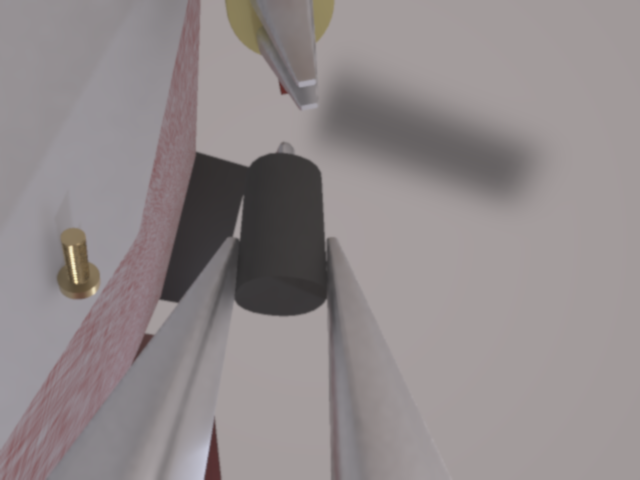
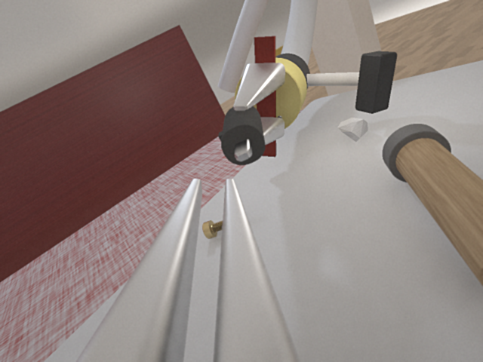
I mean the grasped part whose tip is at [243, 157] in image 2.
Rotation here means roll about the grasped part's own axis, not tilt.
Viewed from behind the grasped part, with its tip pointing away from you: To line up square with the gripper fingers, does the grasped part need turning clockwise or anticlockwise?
anticlockwise
